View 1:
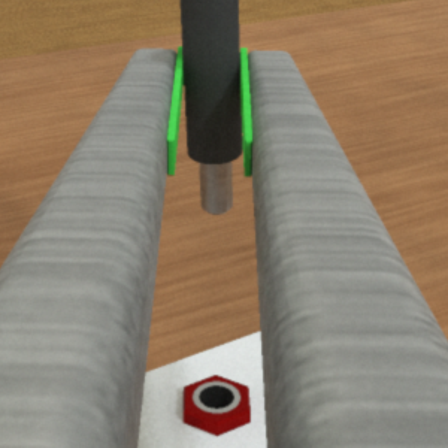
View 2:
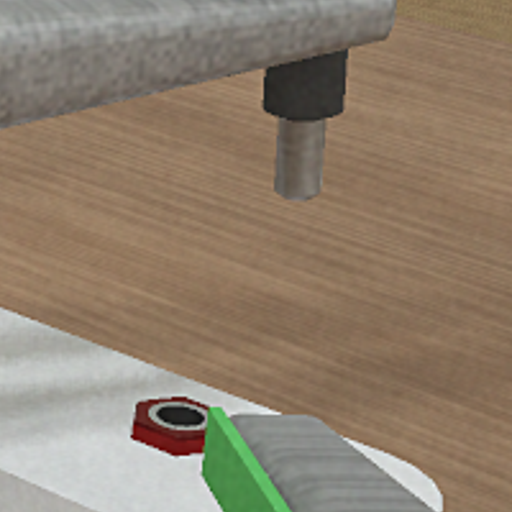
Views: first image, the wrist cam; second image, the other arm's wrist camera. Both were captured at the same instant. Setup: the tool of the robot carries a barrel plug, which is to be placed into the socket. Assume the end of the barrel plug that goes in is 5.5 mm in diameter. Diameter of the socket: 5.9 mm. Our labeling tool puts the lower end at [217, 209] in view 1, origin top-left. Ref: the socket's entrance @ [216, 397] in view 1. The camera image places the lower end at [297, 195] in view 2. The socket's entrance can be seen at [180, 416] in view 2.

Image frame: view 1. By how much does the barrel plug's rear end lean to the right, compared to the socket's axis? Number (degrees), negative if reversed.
-3

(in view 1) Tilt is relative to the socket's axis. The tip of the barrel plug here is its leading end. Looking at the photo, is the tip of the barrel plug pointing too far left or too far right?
It's pointing too far right.

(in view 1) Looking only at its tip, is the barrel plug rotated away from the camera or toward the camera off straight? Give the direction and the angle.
Away from the camera, 4°

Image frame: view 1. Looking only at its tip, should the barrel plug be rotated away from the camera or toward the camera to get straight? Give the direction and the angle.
Toward the camera, 4°

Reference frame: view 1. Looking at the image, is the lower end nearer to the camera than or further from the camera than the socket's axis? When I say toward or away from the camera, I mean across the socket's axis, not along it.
Further

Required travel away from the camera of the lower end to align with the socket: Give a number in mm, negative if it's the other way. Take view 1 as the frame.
-12
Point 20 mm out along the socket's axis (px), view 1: [218, 291]
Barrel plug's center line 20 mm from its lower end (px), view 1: [213, 101]
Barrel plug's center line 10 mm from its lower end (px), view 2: [302, 116]
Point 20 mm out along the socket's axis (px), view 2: [200, 269]
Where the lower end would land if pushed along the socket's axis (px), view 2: [265, 407]
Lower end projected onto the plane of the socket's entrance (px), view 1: [215, 354]

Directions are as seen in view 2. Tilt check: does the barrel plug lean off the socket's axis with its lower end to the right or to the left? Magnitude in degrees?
4° right
